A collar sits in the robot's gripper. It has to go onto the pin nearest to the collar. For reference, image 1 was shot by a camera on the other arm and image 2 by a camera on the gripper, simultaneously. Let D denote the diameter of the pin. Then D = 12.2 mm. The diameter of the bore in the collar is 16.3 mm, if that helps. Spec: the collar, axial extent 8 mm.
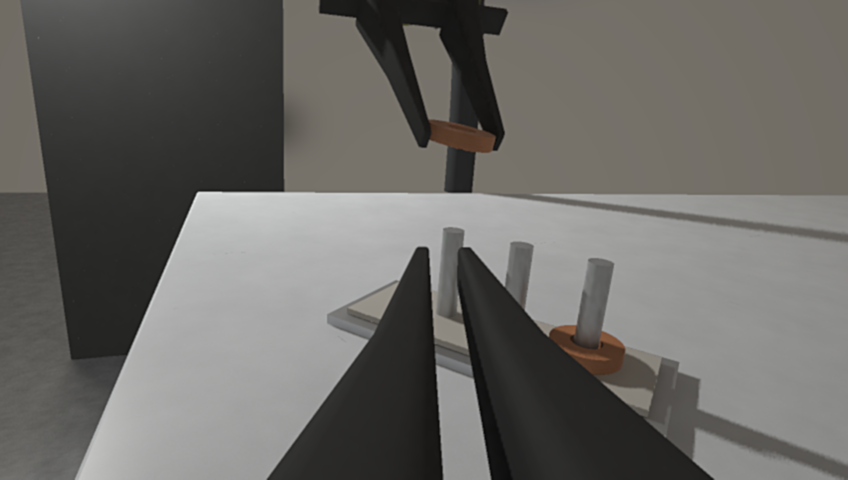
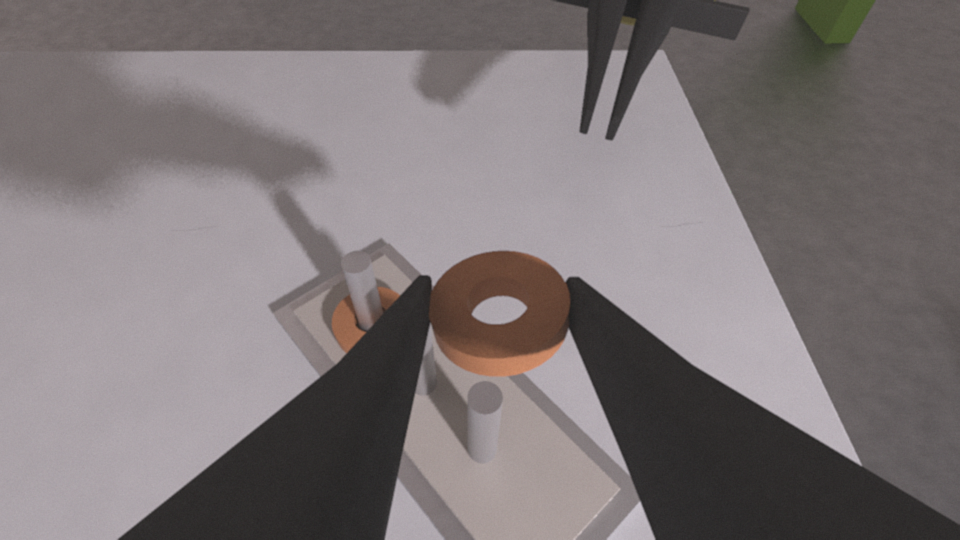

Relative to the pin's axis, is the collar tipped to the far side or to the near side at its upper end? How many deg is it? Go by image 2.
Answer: Far side, 5°
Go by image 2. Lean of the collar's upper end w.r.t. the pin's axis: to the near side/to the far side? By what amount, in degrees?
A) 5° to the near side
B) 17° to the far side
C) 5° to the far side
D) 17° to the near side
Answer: C
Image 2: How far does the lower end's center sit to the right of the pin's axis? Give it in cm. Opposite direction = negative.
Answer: 0.29
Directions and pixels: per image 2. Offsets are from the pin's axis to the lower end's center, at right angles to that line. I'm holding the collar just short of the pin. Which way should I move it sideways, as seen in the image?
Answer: Left.
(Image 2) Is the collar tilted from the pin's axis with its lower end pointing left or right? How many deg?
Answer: Right, 8°
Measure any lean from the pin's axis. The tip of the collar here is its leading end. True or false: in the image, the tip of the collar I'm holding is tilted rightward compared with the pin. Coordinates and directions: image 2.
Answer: True
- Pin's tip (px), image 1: (453, 230)
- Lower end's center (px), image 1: (457, 143)
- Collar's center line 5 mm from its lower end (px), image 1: (459, 133)
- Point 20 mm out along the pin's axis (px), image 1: (457, 194)
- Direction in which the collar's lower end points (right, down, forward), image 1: [-0.22, 0.92, 0.33]
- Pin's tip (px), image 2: (485, 397)
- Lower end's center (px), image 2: (500, 318)
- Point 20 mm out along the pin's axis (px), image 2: (486, 369)
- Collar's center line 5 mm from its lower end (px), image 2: (498, 306)
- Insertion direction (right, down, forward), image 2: [-0.01, 0.62, 0.78]
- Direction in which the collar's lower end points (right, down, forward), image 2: [0.11, 0.70, 0.71]
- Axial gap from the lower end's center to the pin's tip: 4.77 cm
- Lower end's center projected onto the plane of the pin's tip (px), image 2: (493, 394)
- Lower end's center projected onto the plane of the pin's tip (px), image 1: (449, 230)
